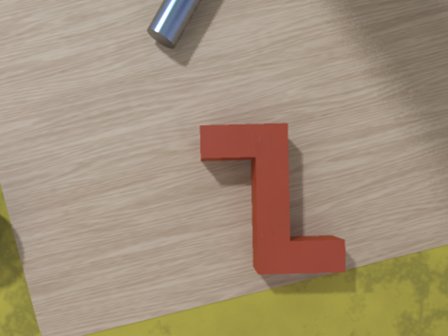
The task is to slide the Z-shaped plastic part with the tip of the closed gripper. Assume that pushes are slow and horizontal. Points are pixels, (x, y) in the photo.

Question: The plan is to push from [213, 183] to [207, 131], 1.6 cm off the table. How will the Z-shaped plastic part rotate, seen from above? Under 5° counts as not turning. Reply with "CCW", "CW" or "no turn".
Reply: CW
